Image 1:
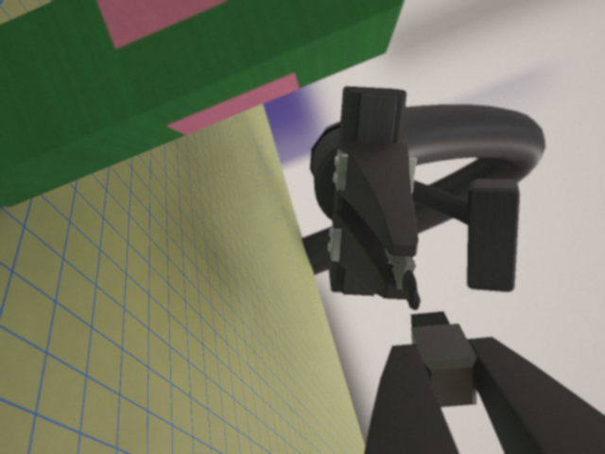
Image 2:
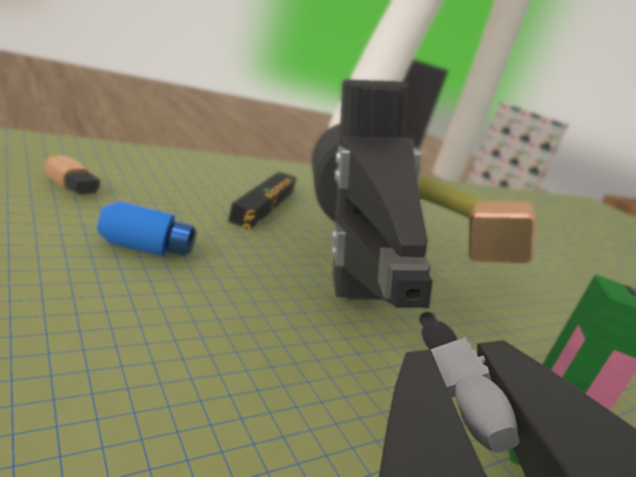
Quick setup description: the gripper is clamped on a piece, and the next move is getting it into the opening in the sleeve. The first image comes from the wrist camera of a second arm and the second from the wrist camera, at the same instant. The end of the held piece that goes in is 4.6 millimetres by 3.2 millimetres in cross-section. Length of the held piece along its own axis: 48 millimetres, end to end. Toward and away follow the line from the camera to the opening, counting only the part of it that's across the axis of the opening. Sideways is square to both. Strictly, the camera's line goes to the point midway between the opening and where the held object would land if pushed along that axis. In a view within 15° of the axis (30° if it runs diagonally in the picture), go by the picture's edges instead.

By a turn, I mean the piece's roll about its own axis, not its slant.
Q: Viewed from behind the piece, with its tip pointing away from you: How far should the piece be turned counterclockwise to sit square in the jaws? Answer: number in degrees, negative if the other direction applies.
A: -11
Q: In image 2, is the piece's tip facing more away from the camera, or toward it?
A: Away
